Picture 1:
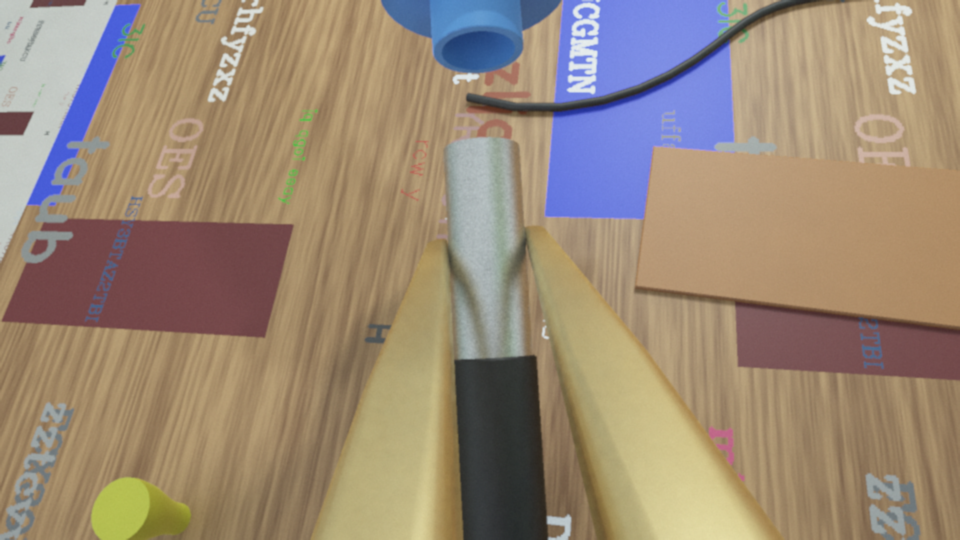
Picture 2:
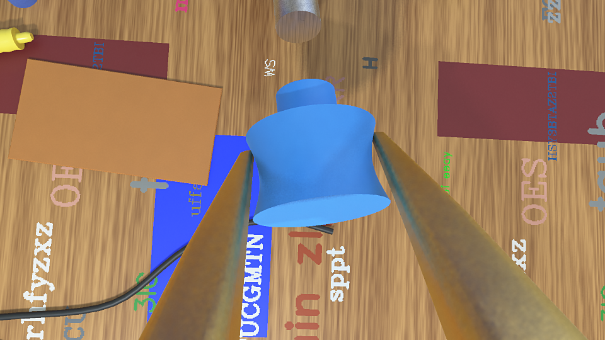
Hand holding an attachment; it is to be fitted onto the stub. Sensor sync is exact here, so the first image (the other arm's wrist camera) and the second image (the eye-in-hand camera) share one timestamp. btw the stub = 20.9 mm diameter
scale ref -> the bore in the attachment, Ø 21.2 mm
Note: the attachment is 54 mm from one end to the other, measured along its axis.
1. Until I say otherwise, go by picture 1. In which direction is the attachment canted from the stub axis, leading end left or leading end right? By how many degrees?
1 degree right

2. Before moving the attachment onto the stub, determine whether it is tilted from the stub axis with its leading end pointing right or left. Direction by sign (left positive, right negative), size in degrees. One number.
-1

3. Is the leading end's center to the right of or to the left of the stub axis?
Right

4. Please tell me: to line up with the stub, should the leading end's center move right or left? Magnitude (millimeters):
0.7 mm left

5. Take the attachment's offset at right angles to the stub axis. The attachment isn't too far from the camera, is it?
Yes, it is.

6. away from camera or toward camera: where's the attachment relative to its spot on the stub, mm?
away from camera, 7.3 mm

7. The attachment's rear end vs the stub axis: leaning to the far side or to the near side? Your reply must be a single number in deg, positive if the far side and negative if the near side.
6

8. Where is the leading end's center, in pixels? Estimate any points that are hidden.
[478, 51]

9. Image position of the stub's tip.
[481, 148]

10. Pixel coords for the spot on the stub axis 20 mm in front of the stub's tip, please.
[477, 78]

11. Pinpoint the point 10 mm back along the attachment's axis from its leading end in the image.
[476, 20]

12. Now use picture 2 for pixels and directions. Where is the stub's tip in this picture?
[298, 27]

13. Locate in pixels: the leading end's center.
[305, 93]

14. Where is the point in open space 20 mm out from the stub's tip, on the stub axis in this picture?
[303, 63]

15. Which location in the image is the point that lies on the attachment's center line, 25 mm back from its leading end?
[312, 145]

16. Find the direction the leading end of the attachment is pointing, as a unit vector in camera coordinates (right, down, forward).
[-0.12, -0.95, 0.30]

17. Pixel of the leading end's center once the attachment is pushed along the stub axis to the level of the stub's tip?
[298, 38]

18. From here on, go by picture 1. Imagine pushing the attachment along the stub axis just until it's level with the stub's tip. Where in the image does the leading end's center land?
[484, 155]
